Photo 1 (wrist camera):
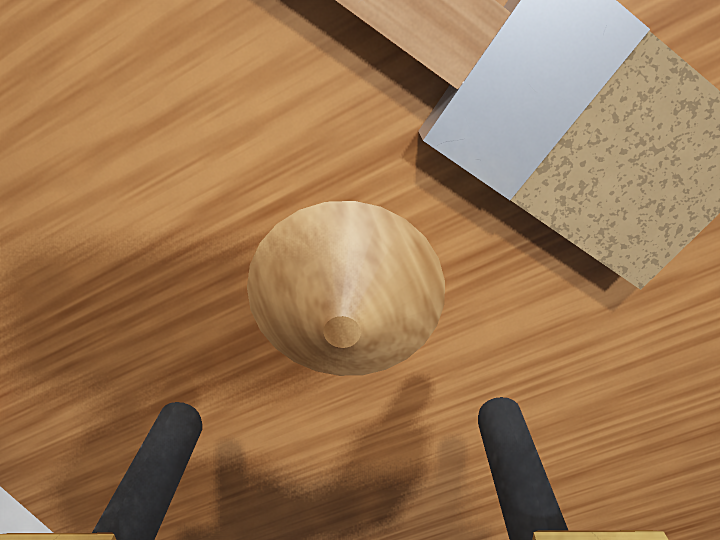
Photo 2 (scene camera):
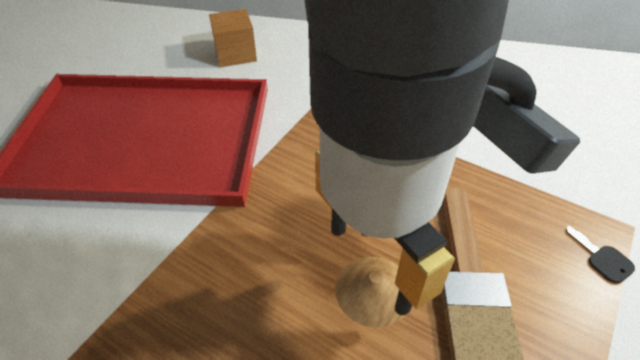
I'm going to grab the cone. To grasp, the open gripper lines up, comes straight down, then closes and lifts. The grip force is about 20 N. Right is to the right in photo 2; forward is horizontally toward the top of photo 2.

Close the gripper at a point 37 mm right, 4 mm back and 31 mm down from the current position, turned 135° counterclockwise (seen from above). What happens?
The fingers miss it, and close on air.
